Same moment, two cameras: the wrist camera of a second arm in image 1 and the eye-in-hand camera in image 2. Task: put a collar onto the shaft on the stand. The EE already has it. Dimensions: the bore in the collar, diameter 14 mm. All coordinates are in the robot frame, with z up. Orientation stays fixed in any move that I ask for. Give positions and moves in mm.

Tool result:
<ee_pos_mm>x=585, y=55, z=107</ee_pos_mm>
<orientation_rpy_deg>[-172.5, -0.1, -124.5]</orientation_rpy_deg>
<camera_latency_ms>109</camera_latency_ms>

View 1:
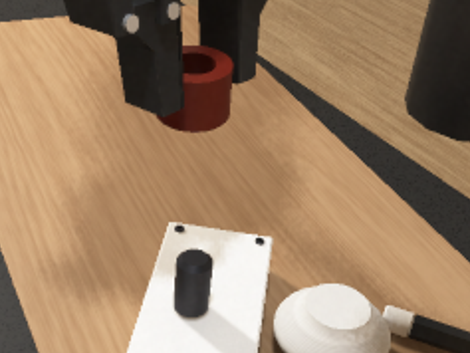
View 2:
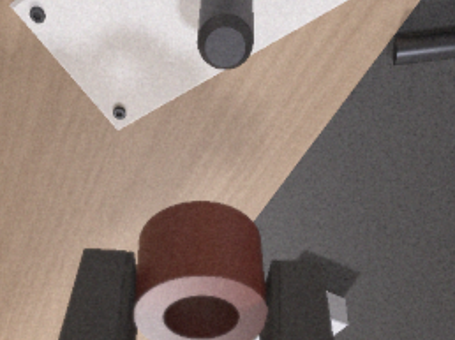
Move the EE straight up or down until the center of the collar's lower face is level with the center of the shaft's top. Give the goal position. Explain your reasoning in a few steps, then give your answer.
Now at x=585, y=55, z=107
Move by x=0, y=0, z=-54
x: 585 + 0 = 585
y: 55 + 0 = 55
z: 107 - 54 = 53
=> x=585, y=55, z=53

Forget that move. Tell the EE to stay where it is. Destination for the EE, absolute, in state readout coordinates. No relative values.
x=585, y=55, z=107
